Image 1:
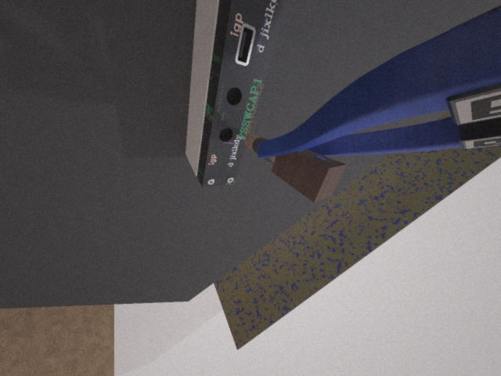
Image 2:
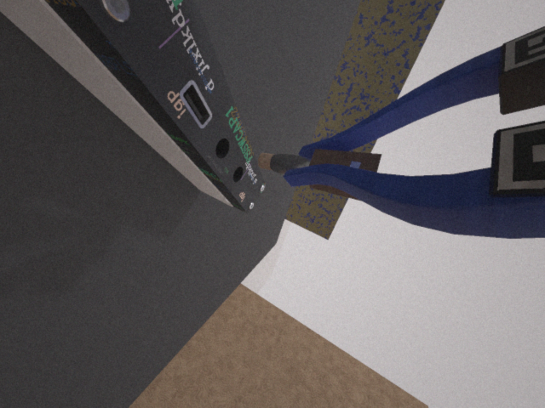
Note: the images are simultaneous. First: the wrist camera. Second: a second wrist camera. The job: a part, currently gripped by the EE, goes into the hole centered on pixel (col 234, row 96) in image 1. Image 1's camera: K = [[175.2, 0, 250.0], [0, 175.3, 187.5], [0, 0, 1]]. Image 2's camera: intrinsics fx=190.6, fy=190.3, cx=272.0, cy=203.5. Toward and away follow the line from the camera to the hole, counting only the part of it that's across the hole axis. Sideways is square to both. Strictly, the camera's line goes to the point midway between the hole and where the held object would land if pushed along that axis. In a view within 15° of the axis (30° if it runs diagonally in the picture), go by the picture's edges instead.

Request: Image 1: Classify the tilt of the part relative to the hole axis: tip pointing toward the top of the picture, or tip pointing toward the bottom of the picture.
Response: Down
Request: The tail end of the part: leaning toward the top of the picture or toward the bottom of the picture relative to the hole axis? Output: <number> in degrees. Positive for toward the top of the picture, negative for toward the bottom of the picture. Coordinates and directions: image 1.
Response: 11
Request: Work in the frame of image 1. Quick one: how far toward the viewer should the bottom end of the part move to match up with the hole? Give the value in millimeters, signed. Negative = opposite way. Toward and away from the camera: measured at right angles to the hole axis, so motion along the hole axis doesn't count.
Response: 21.4
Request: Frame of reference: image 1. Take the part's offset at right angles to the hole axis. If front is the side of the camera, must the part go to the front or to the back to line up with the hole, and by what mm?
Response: To the front, 21.4 mm.
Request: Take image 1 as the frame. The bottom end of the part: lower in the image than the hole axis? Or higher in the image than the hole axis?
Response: Lower
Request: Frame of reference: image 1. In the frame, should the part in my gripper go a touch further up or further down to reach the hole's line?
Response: up
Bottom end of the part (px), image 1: x=250, y=140
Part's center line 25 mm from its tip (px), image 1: x=278, y=155
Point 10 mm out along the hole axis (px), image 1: x=242, y=103
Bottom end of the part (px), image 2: x=261, y=160
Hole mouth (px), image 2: x=222, y=148
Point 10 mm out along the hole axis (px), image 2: x=241, y=156
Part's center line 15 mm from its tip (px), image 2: x=286, y=164
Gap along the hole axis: 8.1 mm
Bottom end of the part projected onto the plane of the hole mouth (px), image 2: x=249, y=155
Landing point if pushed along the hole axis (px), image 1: x=244, y=134
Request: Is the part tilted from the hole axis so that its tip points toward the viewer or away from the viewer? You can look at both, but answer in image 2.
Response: Away
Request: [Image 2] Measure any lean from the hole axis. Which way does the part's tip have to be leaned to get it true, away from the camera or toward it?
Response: Toward
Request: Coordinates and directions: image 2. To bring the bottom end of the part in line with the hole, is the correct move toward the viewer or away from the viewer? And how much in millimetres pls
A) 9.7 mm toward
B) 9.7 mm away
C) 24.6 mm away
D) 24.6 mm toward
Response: D
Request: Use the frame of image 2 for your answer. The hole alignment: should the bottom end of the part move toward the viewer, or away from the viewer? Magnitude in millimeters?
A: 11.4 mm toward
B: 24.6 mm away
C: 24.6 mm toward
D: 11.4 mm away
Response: C
